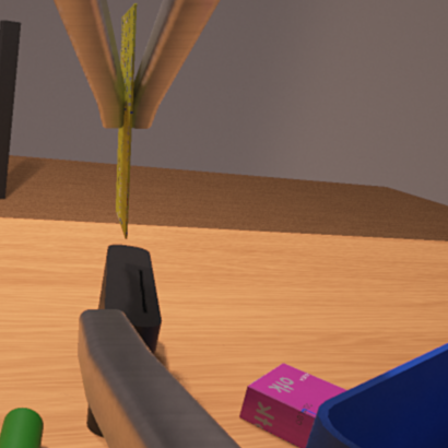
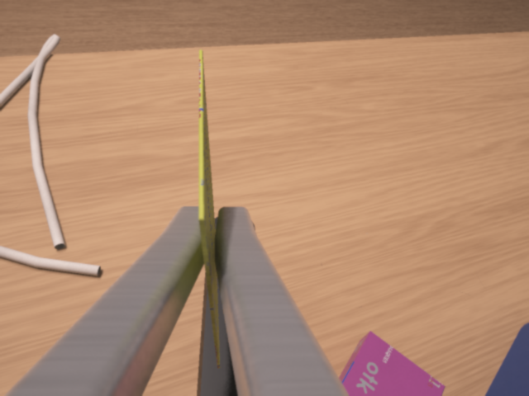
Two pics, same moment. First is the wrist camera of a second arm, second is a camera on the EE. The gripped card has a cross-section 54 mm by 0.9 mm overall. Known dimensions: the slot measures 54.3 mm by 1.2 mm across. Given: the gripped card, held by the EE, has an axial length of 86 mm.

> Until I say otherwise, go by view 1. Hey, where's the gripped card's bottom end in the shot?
x=121, y=224
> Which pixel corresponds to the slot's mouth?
x=142, y=289
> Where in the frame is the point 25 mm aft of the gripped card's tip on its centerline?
x=123, y=166
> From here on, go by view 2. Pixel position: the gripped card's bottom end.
x=216, y=294
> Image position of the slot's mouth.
x=243, y=343
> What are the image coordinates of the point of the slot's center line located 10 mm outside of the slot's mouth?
x=246, y=335
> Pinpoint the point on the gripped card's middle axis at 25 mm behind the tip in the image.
x=213, y=261
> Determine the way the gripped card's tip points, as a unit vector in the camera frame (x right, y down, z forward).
[-0.06, 0.63, 0.77]
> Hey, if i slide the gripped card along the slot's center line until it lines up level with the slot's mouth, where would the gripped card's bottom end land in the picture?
x=211, y=319
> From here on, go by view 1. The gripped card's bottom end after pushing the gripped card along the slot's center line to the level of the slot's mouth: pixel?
x=112, y=277
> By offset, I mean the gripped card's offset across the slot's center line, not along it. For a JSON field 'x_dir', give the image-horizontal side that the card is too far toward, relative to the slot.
left
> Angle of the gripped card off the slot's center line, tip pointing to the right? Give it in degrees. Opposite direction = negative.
7.1
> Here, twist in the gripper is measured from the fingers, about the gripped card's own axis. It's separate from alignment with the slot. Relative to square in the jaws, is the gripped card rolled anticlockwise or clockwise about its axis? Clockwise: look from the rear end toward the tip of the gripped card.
Anticlockwise
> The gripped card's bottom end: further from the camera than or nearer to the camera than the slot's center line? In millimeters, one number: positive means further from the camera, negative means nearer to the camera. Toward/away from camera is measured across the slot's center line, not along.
9
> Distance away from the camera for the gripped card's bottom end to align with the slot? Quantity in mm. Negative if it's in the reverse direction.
-9
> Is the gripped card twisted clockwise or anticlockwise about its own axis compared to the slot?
Anticlockwise
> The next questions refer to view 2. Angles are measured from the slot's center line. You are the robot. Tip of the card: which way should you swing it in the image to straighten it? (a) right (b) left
b
